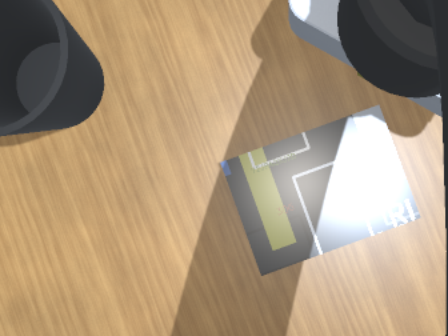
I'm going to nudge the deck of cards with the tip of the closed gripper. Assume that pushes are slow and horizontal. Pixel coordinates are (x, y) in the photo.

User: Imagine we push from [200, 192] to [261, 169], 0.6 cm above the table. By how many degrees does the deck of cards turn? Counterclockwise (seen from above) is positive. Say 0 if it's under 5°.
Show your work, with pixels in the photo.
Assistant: In the photo, it goes mostly right.
The center of mass is at [319, 189].
The push's line passes above the center of mass.
Pushing right, above the center of mass, turns it clockwise.
Answer: -13
